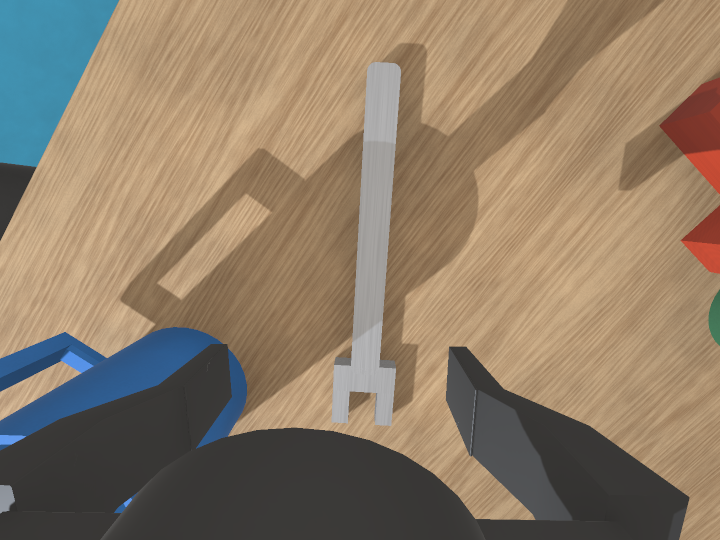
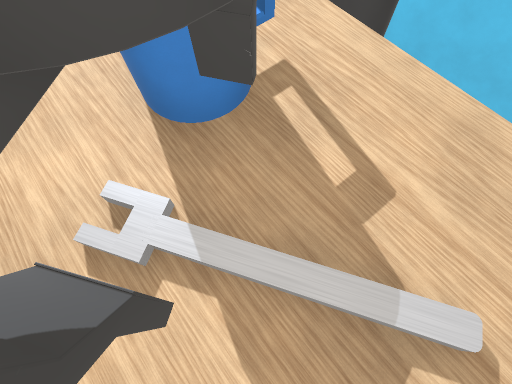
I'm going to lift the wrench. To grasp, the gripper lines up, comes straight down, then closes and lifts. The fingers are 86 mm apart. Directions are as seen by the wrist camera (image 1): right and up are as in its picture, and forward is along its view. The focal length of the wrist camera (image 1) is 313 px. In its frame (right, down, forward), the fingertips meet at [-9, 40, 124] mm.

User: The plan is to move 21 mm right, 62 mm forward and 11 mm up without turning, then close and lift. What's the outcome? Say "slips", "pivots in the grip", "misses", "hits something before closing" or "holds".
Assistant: holds
